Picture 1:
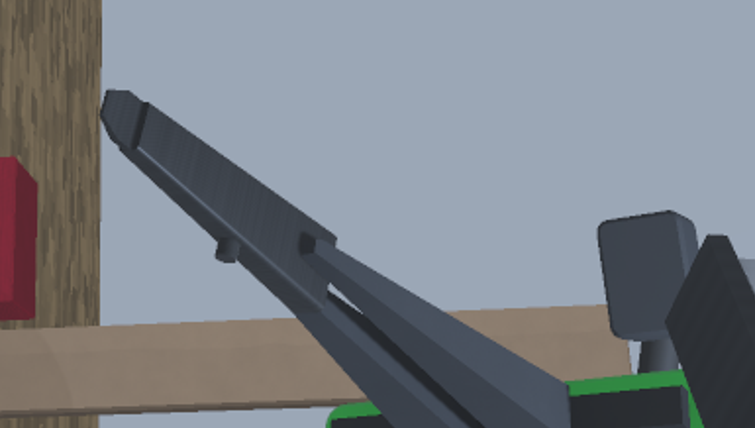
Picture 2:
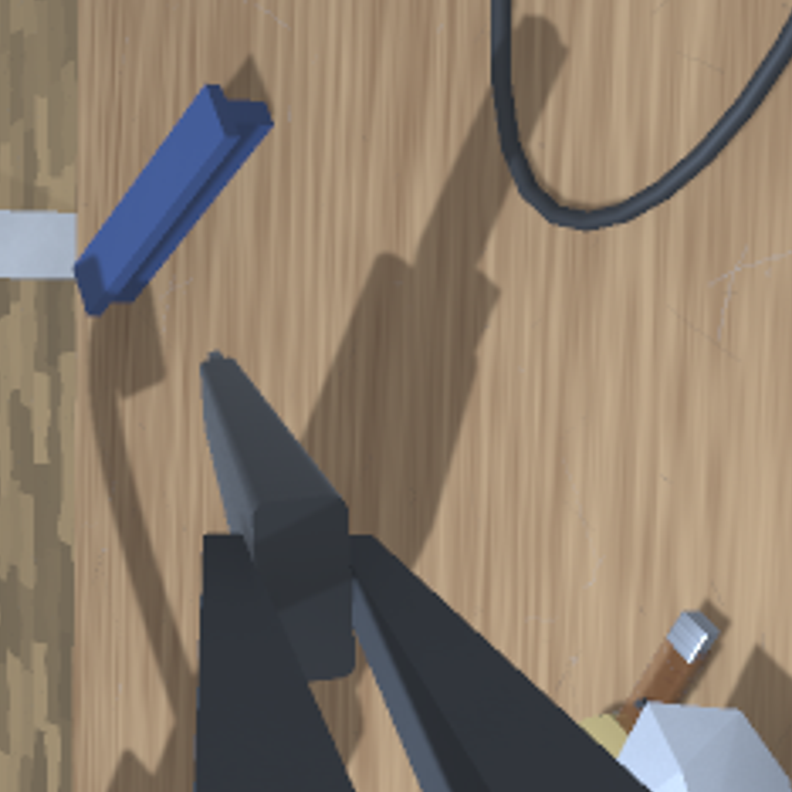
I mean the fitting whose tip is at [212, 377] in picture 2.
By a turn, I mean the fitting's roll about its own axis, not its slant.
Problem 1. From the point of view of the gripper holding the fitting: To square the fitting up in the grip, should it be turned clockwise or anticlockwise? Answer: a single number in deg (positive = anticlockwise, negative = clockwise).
-7
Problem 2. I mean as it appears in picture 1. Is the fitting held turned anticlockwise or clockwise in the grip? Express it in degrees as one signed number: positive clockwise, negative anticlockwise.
7
